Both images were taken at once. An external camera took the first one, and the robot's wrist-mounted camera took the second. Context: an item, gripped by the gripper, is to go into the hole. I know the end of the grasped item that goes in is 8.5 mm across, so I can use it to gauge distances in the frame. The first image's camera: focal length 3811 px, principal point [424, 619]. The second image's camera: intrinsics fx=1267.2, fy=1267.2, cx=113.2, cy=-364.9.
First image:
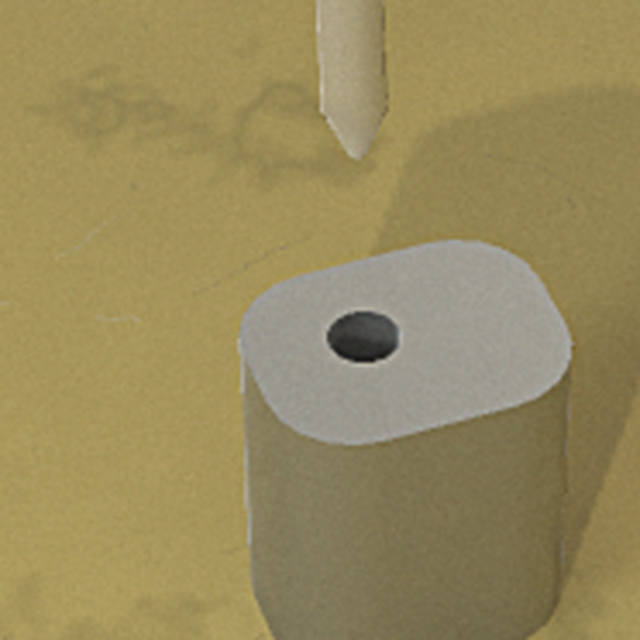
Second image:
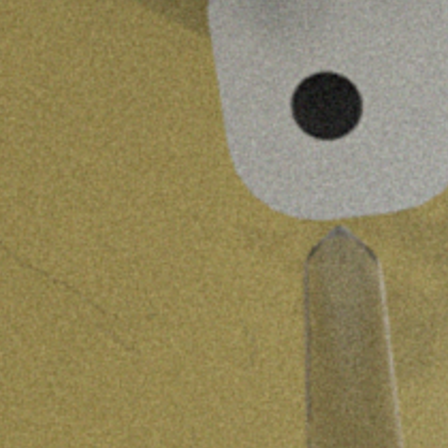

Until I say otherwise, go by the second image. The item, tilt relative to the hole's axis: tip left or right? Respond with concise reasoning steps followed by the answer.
Tip at [340, 234]
30 mm back along its center line: [352, 420]
If it were straight, that would be at [377, 417]
The difference has a component of 25.3 px left
At about 11.02 px/mm, that's 25.3 / 11.02 = 2.3 mm
Its rear end leans asin(2.3 / 30) = 4° that way, so its tip points right
=> Right
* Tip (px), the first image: [357, 153]
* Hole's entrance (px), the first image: [364, 337]
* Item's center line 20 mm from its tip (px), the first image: [351, 27]
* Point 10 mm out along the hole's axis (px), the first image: [363, 283]
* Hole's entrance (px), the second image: [326, 106]
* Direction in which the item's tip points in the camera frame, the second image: [0.14, -0.10, 0.99]
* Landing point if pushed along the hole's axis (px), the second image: [314, 107]
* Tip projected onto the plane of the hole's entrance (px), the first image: [359, 328]
